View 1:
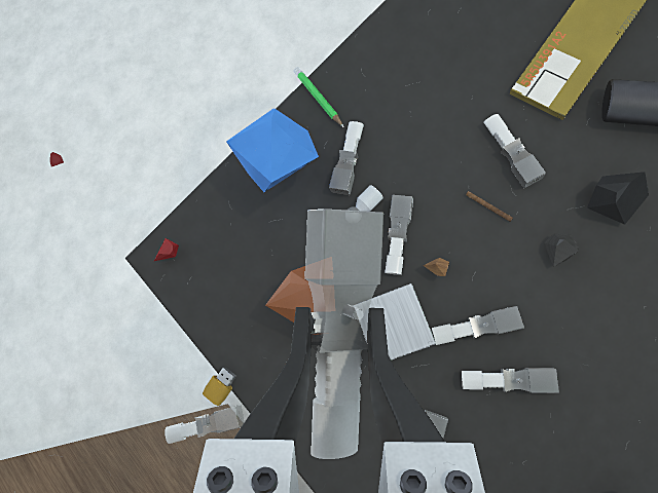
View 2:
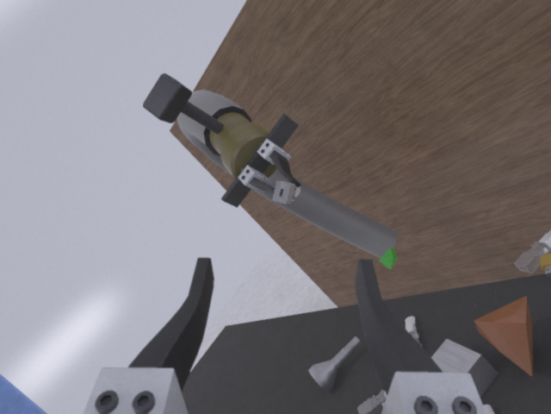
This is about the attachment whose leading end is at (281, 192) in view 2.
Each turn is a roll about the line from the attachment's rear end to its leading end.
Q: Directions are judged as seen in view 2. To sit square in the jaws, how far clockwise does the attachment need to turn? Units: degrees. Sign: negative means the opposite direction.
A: 23.7
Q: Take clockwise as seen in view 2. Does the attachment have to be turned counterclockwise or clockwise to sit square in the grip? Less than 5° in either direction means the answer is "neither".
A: Clockwise
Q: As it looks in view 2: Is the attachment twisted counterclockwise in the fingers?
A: Yes
